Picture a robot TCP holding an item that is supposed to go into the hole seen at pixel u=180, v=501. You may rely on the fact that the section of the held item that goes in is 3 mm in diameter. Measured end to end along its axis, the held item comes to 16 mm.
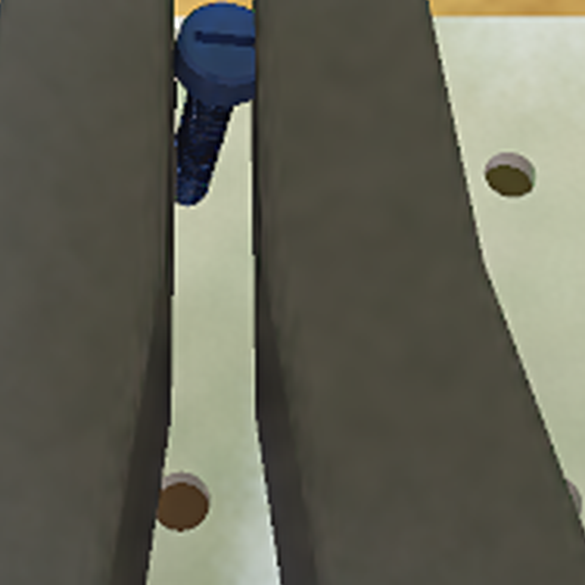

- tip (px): (185, 186)
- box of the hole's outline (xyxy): [151, 472, 210, 531]
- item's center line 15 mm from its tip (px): (224, 52)
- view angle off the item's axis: 31.6°
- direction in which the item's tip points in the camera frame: [-0.16, 0.65, 0.74]
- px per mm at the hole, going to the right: 14.2
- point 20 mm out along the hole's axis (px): (175, 381)
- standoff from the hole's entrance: 24.7 mm
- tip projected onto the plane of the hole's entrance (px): (189, 354)
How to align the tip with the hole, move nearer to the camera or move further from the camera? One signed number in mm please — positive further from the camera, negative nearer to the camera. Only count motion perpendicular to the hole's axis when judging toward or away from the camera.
-10.9
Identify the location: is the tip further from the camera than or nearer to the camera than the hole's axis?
further
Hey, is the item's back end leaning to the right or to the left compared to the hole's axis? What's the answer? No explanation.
right
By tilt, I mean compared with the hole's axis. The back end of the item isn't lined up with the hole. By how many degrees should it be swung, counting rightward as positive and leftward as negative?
-9.3°
